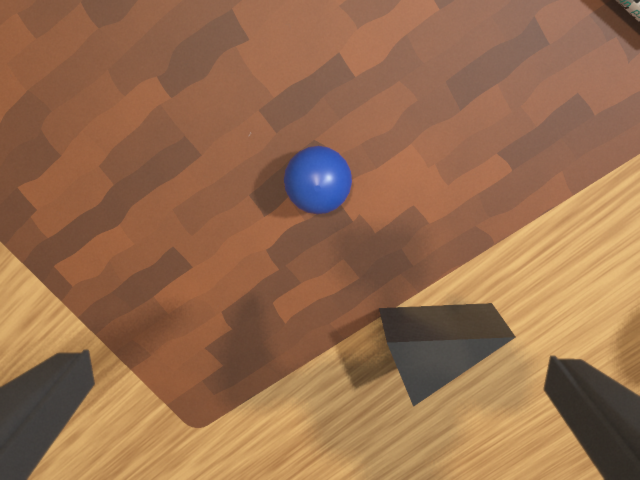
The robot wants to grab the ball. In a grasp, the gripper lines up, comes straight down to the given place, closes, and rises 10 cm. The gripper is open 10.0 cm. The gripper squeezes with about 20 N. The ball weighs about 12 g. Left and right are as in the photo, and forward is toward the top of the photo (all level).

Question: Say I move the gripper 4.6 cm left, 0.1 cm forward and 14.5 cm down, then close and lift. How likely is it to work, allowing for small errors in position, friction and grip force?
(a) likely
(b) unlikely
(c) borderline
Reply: b

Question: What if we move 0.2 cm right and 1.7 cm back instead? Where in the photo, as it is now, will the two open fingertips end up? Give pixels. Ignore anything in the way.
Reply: (113, 430) and (543, 436)

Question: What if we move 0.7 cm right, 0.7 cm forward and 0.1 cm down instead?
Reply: (120, 335) and (581, 341)

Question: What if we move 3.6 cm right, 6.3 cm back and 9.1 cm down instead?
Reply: (288, 366) and (516, 369)

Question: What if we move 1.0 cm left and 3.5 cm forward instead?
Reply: (14, 215) and (523, 221)

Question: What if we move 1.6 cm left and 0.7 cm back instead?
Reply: (28, 394) and (470, 399)

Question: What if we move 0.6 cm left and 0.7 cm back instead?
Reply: (69, 391) and (513, 396)
